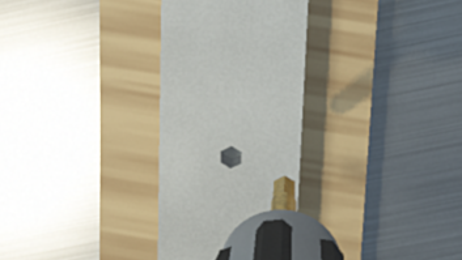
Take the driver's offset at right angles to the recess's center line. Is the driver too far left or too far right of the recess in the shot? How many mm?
Right, 13.2 mm

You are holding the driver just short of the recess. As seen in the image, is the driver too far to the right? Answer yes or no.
Yes

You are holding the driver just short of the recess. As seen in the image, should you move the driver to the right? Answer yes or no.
No
